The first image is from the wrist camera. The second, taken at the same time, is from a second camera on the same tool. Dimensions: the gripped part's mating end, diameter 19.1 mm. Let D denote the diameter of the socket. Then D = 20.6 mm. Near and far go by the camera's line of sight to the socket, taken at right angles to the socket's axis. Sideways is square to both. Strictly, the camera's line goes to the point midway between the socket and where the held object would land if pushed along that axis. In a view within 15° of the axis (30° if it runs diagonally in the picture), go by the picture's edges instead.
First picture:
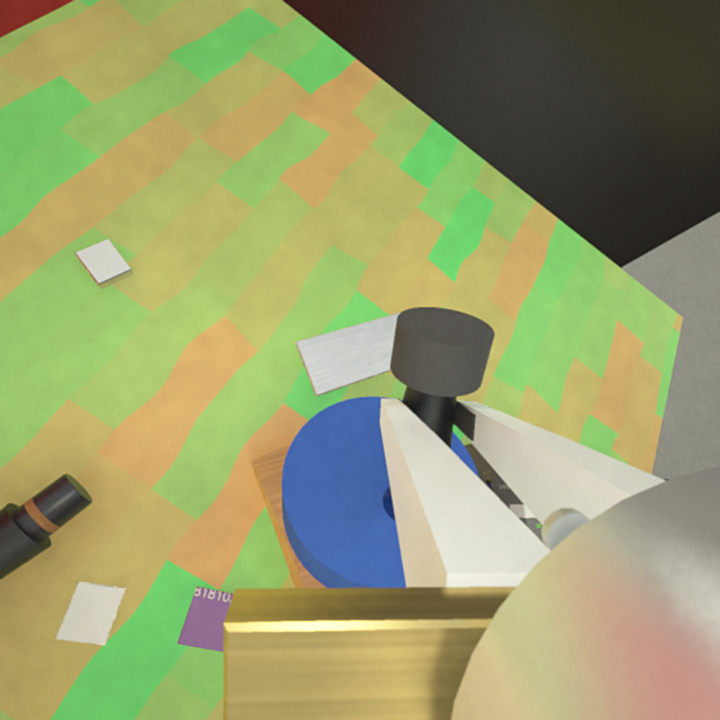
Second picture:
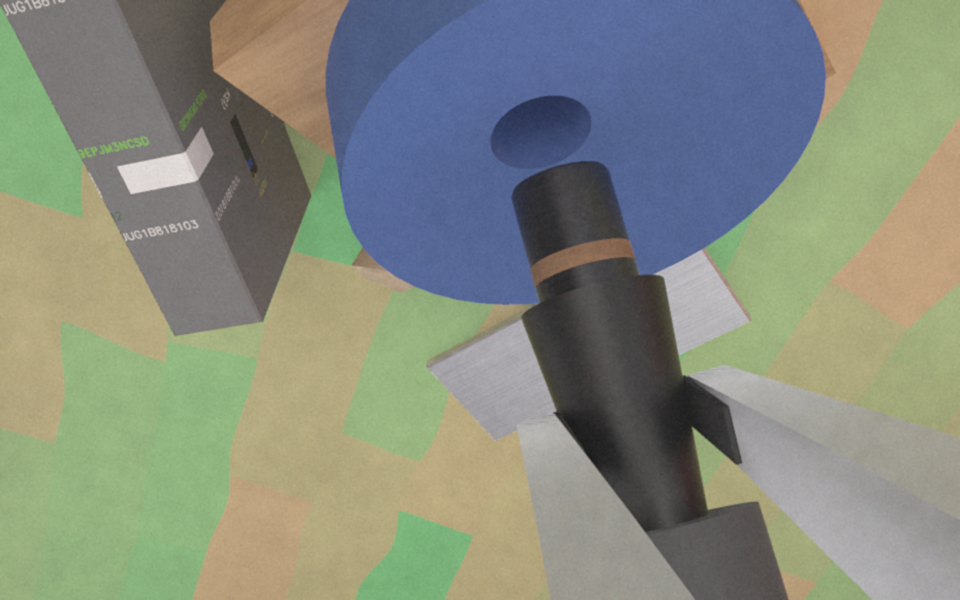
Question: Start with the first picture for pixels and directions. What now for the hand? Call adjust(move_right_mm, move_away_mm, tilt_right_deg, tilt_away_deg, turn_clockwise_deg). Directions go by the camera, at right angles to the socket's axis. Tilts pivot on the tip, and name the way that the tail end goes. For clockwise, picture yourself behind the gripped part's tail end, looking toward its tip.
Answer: adjust(-1.0, 1.9, 11, -17, 0)
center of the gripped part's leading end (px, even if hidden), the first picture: (409, 494)
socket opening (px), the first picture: (403, 502)
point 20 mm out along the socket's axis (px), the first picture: (412, 484)
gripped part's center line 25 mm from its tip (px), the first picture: (418, 452)
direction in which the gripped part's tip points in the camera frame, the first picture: [-0.10, 0.88, 0.46]
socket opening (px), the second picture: (541, 133)
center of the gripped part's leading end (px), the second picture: (558, 181)
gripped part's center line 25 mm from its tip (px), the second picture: (594, 306)
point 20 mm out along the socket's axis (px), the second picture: (565, 211)
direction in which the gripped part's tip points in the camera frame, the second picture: [-0.24, -0.95, 0.21]
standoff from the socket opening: 14.4 mm
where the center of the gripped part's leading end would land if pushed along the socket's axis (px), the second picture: (541, 126)
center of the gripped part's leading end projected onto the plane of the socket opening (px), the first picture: (403, 506)

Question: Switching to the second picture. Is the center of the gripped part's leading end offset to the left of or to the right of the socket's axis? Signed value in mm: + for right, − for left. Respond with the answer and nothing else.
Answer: 0.5
